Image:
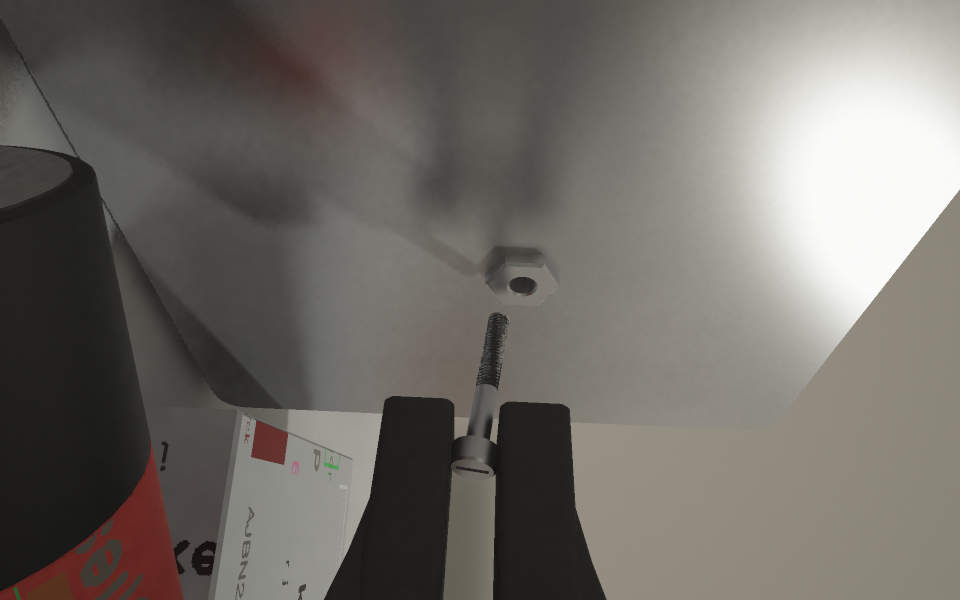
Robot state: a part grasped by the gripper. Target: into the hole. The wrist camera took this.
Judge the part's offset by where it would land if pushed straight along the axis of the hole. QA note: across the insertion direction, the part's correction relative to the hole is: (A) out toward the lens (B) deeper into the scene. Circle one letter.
A

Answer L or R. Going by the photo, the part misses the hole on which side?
L

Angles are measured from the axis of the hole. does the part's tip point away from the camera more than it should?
yes

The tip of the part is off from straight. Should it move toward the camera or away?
toward

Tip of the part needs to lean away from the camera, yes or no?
No

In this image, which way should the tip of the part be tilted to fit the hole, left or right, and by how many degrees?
Left, 6.8 degrees

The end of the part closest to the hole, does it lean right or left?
It leans right.

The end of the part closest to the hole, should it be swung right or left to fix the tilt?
It should be swung left.
